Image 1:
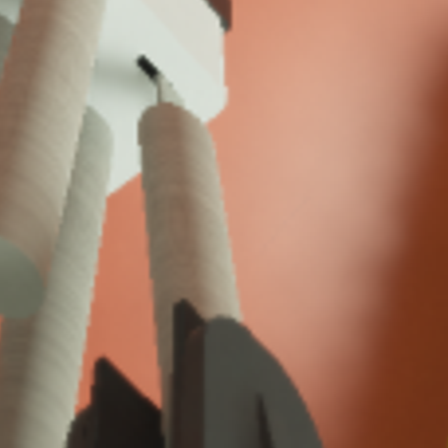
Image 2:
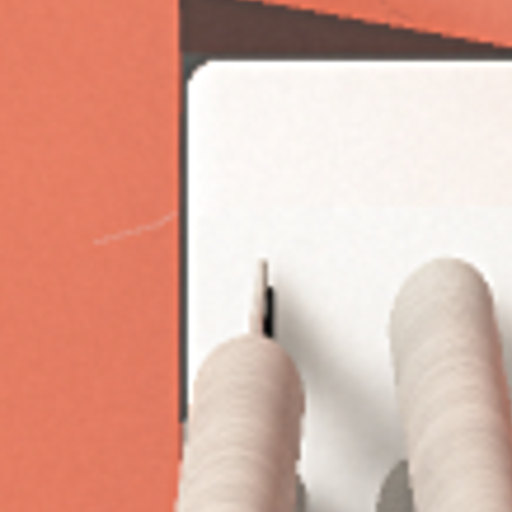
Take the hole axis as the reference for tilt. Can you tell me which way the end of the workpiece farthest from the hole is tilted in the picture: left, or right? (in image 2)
Left

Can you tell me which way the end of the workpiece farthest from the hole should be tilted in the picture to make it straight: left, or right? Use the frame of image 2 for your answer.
Right

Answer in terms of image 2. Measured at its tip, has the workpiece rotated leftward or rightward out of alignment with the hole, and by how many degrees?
Rightward, 5°

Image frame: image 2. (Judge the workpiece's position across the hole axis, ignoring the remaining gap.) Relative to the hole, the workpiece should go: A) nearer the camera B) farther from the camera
B

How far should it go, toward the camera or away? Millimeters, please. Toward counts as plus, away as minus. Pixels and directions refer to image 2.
-3.2 mm

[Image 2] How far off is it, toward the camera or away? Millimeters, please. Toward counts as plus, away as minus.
+3.2 mm
